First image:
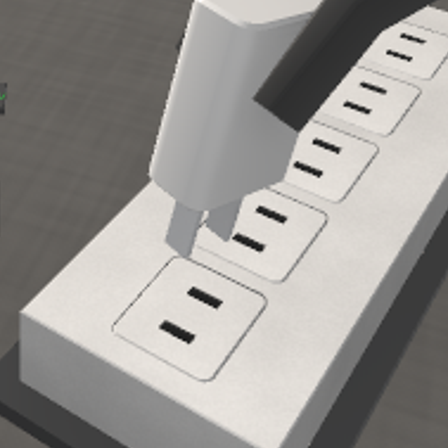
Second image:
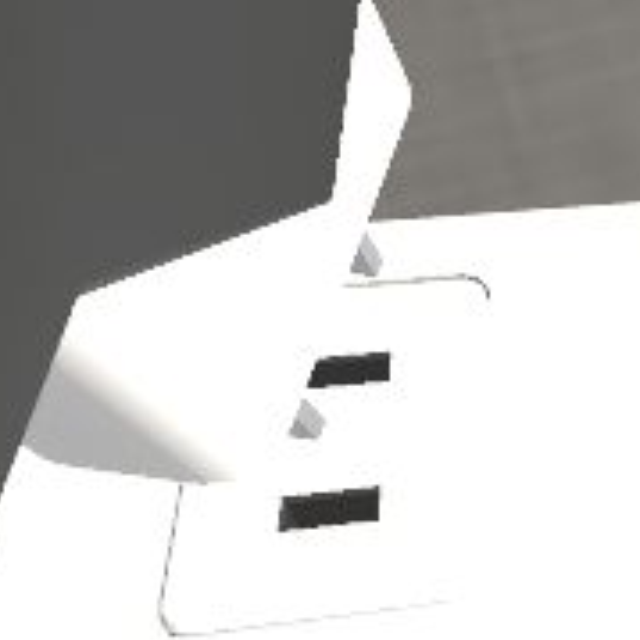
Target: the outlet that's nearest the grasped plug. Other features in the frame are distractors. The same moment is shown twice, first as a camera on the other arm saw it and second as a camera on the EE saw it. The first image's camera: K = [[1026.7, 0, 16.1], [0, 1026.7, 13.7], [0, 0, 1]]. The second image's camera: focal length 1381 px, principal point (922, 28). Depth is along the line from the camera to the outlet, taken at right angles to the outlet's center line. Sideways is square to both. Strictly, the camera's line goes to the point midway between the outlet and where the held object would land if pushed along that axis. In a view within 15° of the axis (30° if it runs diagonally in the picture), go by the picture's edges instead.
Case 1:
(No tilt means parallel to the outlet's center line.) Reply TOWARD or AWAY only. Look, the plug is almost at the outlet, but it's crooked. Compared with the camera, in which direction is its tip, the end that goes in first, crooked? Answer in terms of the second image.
AWAY

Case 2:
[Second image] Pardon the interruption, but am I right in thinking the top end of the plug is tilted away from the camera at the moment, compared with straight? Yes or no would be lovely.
No

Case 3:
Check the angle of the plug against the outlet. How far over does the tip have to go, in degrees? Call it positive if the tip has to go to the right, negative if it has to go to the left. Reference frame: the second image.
-7°

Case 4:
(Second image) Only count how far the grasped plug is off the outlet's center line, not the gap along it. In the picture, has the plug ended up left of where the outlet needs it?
No

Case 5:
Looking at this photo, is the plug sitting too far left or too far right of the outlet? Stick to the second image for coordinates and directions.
It's sitting too far right.

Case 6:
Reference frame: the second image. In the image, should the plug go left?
Yes

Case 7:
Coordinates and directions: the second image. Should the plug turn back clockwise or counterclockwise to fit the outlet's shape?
counterclockwise

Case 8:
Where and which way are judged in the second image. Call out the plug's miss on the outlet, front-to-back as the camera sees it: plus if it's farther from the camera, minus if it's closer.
-2.5 mm

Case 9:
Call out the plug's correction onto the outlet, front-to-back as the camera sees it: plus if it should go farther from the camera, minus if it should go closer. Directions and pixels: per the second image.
+2.5 mm
